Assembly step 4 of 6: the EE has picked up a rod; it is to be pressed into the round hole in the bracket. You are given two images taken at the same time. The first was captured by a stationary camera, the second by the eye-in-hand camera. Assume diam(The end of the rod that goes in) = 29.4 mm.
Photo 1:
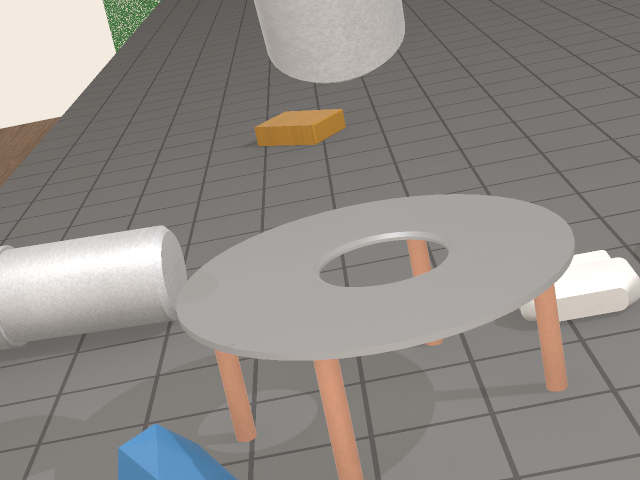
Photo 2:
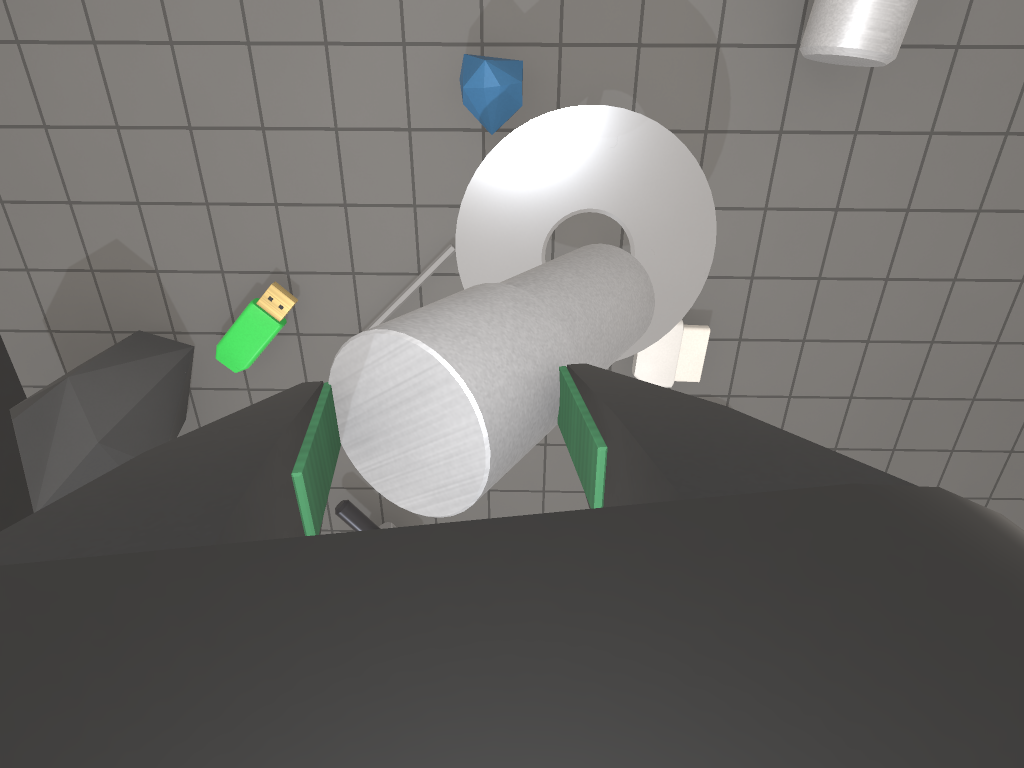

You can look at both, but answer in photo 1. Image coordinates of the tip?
[337, 43]

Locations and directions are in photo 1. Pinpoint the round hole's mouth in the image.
[382, 257]

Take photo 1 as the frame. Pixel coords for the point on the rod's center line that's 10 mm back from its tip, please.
[329, 4]

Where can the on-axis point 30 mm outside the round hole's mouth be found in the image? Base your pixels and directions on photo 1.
[358, 130]

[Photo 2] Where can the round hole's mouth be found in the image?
[588, 256]

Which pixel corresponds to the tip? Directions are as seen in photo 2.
[603, 297]

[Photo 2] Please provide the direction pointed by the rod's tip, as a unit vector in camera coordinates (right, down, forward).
[0.50, -0.36, 0.78]

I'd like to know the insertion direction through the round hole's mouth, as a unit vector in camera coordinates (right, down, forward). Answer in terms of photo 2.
[0.02, -0.44, 0.90]

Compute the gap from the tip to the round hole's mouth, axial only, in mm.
49.7 mm

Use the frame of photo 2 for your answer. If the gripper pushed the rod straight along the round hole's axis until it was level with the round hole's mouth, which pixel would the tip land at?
[585, 253]

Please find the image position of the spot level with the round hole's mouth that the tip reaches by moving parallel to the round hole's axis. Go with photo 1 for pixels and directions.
[378, 260]

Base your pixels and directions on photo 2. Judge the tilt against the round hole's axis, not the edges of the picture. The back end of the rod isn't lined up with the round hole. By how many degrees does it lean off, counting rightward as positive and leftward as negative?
-29°

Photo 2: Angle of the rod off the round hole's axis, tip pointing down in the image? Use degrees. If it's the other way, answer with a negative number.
+1

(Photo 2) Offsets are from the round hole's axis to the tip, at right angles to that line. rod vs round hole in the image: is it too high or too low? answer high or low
high

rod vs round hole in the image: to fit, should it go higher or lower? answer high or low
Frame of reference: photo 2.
low

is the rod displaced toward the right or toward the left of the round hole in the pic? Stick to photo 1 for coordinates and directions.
toward the left

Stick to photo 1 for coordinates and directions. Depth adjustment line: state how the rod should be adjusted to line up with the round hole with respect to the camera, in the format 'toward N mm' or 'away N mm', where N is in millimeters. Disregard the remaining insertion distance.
away 0.8 mm

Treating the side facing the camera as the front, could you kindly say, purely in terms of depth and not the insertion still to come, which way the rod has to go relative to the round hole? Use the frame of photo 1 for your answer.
Toward the back
